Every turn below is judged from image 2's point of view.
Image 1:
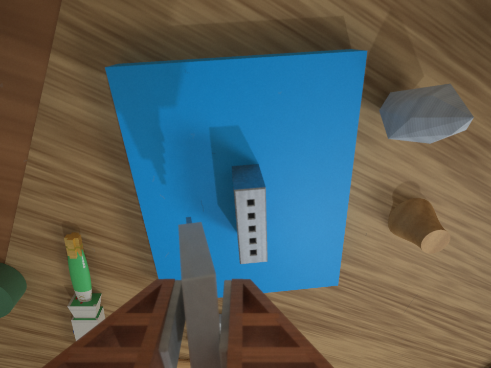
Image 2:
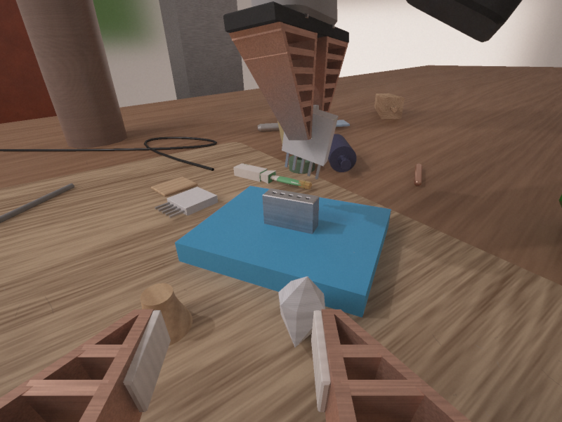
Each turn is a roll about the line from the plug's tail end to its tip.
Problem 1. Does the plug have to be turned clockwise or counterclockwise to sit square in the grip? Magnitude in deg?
2° clockwise
